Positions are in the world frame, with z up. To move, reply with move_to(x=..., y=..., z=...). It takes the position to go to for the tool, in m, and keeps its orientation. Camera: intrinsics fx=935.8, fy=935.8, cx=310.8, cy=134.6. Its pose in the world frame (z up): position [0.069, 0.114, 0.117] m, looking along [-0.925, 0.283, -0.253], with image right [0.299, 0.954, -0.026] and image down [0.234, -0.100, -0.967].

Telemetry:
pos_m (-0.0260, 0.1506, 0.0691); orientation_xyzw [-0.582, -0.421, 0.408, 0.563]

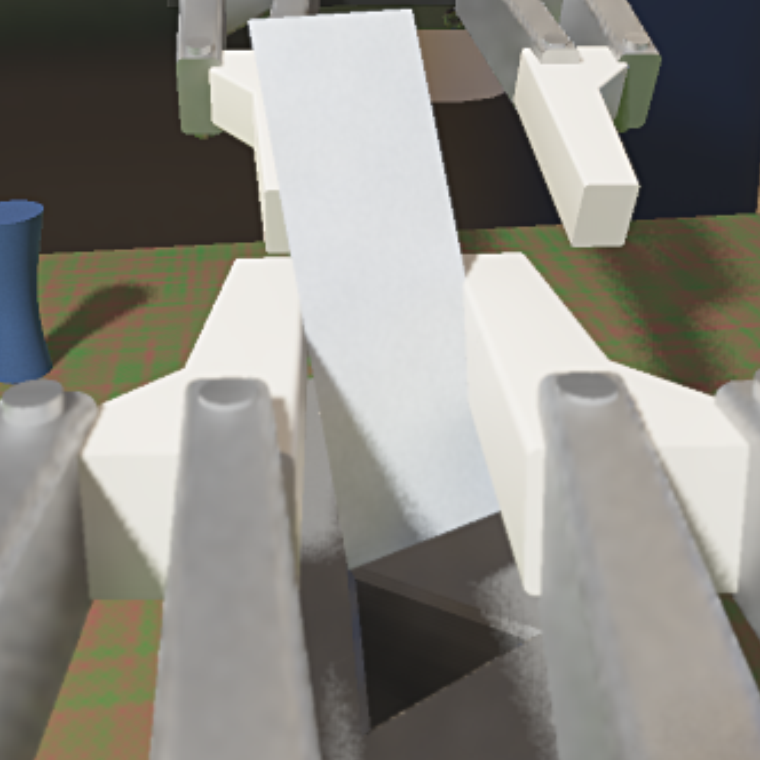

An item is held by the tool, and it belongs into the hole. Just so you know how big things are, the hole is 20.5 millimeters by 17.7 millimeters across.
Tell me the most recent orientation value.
[-0.582, -0.421, 0.408, 0.563]
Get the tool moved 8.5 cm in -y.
move_to(x=-0.0260, y=0.0656, z=0.0691)
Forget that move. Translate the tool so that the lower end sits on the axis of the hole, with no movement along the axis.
move_to(x=-0.0231, y=0.1510, z=0.0691)
